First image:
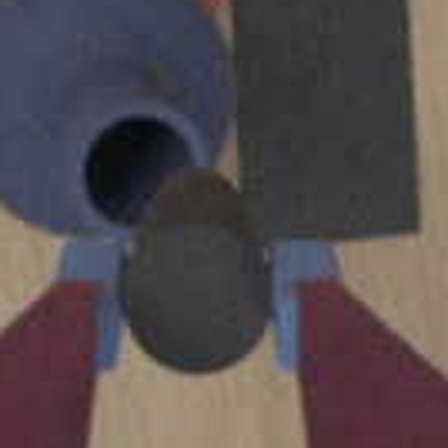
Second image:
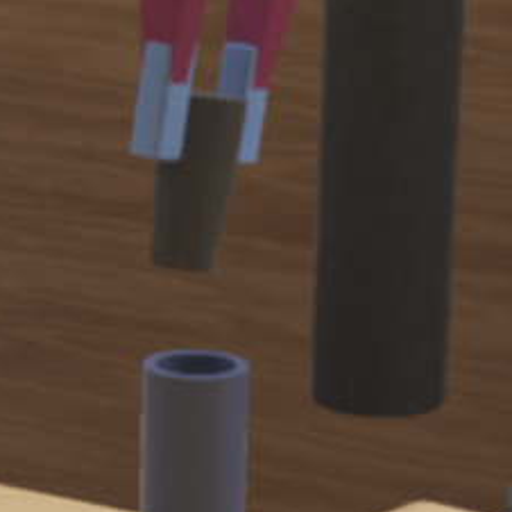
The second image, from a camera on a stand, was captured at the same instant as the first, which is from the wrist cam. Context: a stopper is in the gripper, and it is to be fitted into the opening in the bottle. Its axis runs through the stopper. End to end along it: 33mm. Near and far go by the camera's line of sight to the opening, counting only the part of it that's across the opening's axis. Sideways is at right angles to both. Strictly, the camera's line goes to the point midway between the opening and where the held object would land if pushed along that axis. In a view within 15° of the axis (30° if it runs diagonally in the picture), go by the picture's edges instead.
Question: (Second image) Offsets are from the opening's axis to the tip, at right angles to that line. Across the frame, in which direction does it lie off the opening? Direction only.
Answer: left
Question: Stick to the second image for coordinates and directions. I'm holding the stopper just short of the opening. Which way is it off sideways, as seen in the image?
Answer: Left.
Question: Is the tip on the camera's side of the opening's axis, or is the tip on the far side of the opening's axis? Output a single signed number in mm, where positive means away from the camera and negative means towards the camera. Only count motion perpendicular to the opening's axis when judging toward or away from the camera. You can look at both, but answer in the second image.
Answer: -3.3
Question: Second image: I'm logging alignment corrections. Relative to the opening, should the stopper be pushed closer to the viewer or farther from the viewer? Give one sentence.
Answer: It should be pushed farther from the viewer.
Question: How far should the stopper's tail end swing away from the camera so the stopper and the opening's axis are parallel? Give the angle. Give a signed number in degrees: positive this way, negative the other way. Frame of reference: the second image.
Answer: -8
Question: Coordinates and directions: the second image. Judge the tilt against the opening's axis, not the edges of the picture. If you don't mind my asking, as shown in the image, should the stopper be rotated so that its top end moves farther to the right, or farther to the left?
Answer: Its top end should move 7° farther to the left.
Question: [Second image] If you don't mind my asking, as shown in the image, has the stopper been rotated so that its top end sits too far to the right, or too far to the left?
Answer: Its top end sits 7° too far to the right.
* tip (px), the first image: (197, 214)
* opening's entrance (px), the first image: (138, 172)
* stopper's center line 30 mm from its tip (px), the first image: (197, 289)
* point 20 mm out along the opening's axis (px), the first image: (161, 211)
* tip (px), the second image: (180, 266)
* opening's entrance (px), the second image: (195, 364)
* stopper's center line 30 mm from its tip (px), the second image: (203, 112)
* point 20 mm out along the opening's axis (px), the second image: (198, 264)
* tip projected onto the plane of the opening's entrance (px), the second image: (178, 368)
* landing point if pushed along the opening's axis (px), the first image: (171, 174)
